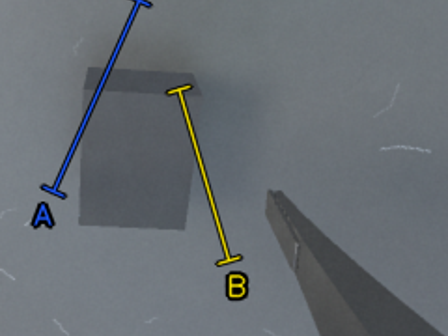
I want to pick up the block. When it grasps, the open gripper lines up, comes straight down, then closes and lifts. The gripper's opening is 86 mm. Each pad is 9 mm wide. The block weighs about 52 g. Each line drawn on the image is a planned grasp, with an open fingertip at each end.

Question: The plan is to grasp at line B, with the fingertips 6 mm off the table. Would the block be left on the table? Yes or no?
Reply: Yes
